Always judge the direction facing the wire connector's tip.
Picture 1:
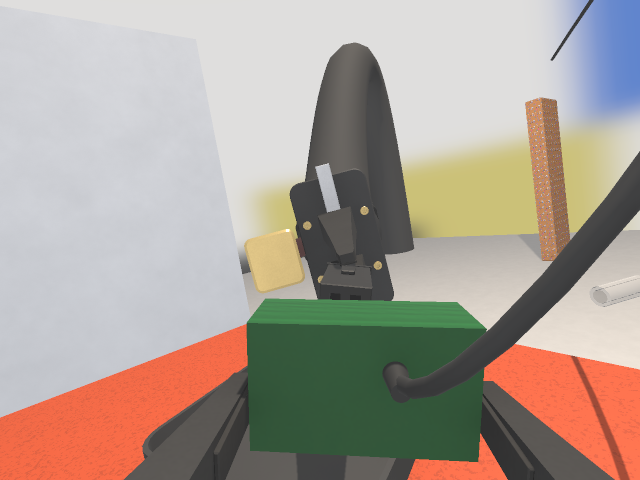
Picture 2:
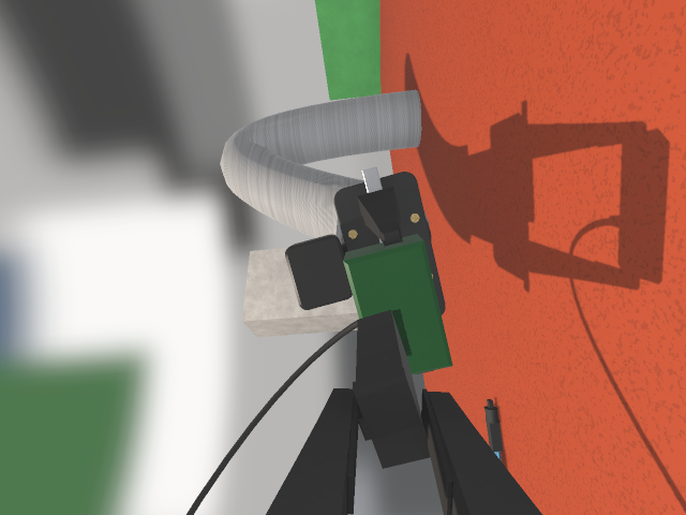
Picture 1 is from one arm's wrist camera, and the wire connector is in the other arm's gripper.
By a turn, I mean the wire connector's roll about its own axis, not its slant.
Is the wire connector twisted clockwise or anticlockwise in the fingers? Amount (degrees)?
clockwise, 18 degrees
